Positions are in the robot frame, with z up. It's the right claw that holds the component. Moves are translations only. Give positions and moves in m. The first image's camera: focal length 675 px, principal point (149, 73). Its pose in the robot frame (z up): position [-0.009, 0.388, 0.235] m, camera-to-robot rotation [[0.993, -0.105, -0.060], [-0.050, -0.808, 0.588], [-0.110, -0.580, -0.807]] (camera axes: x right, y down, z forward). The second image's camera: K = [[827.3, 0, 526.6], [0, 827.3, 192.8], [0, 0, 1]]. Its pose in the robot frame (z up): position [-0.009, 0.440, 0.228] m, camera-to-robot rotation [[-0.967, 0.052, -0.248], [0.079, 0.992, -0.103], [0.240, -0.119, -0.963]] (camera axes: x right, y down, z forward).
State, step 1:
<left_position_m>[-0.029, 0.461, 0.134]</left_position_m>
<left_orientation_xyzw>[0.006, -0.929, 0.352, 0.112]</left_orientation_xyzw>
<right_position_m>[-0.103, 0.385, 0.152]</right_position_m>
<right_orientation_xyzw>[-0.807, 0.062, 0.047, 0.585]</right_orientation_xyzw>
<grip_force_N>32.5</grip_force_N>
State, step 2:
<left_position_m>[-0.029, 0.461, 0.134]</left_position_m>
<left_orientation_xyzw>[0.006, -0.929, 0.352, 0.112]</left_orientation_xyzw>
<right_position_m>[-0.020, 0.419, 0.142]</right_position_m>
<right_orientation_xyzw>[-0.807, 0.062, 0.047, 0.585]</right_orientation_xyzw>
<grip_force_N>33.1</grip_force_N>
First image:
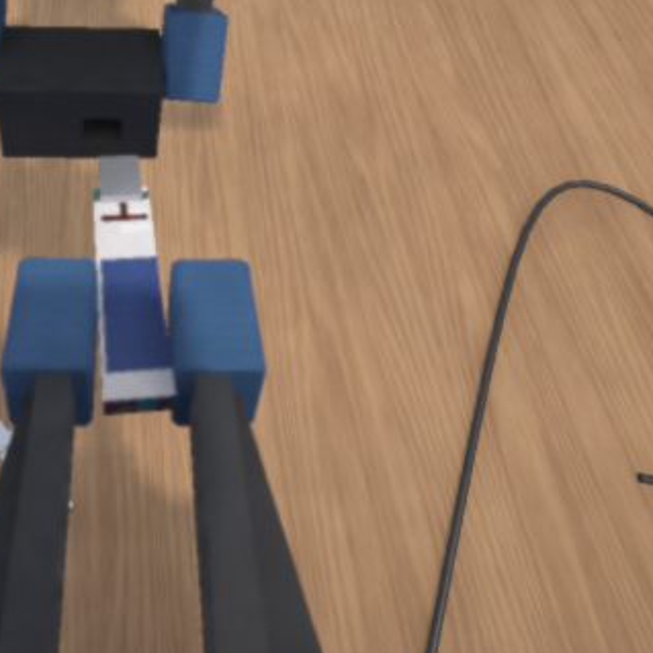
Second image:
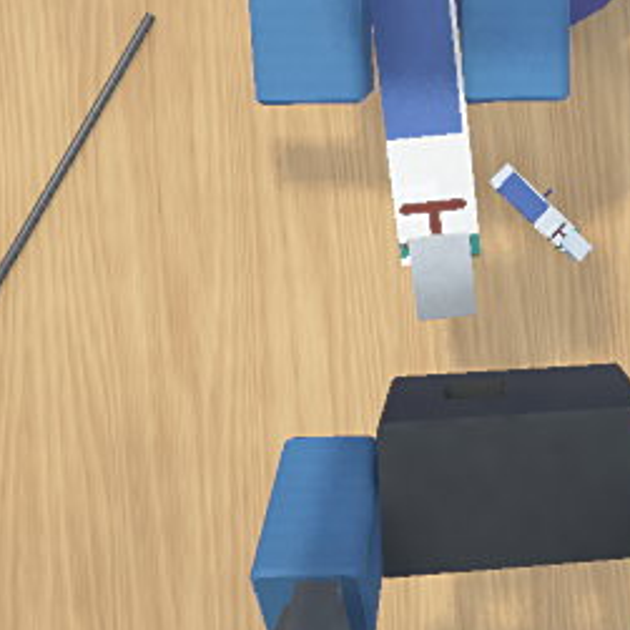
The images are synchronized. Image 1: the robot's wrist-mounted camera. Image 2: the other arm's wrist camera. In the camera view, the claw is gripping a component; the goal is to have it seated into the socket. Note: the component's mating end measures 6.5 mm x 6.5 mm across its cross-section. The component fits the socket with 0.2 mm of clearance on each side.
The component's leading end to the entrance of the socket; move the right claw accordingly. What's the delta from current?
[-0.003, 0.010, -0.003]
